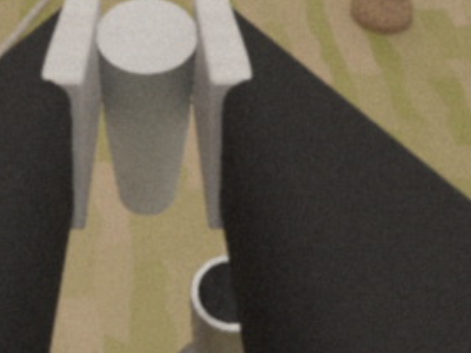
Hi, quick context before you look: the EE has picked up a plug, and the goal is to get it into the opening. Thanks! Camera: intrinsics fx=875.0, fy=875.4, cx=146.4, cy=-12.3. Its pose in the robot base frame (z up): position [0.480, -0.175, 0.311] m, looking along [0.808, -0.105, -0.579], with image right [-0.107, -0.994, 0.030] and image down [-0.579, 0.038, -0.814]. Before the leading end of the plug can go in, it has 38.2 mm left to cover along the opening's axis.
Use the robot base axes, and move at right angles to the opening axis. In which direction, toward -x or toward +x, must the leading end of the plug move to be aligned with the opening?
-x
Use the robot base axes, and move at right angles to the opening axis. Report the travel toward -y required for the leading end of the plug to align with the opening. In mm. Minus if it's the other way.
16.5
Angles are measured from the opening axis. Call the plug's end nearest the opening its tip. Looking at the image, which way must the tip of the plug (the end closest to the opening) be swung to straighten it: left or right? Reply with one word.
right
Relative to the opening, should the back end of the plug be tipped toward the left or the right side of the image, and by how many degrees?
Toward the left side, 3 degrees
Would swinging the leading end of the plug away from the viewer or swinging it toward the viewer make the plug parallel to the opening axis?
Toward
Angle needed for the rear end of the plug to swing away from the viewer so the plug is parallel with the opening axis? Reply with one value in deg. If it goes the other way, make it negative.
3
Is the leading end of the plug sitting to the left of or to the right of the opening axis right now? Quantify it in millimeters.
16.7 mm left
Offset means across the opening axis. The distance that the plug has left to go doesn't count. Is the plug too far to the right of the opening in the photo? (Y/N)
N
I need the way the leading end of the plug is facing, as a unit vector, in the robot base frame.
[0.16, -0.05, -0.99]
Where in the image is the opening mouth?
[232, 291]
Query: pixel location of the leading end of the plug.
[146, 190]
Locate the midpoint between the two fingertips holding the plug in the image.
[146, 50]
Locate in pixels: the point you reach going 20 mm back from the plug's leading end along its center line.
[146, 128]
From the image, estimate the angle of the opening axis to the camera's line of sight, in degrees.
29
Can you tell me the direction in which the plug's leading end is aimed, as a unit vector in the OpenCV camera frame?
[0.00, 0.71, 0.71]
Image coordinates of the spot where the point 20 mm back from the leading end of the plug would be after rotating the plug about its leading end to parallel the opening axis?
[140, 123]
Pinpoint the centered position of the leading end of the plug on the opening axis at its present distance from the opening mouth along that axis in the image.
[233, 189]
